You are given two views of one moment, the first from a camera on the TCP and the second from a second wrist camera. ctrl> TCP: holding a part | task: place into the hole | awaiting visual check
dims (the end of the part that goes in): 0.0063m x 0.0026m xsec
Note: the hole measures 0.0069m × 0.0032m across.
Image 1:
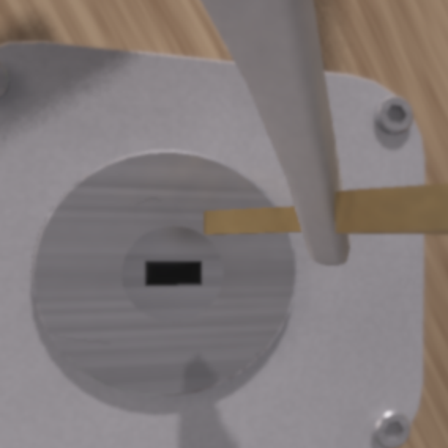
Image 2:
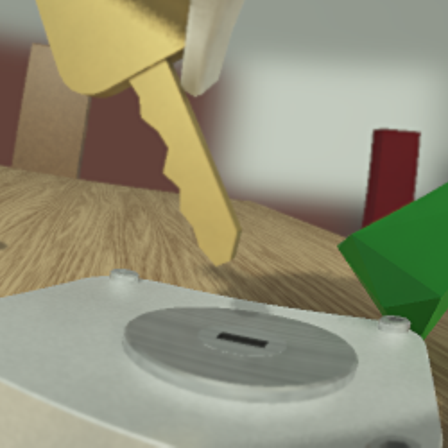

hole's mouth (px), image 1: (174, 273)
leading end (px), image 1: (210, 223)
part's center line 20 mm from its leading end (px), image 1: (339, 218)
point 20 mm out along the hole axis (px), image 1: (197, 280)
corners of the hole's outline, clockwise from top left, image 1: (145, 260), (202, 260), (202, 285), (145, 286)
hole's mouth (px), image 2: (242, 340)
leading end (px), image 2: (225, 261)
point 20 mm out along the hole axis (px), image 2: (266, 198)
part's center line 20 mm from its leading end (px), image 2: (168, 118)
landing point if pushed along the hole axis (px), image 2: (209, 349)
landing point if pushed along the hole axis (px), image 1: (195, 225)
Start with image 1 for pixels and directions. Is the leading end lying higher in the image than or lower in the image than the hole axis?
higher
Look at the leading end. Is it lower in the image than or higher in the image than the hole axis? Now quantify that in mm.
6.2 mm higher
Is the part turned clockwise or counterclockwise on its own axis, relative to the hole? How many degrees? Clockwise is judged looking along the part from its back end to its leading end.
1 degree counterclockwise
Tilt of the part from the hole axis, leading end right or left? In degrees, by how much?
31 degrees left
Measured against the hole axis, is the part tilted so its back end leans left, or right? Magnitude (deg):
31 degrees right
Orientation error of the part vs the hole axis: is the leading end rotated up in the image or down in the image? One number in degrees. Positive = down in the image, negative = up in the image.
1
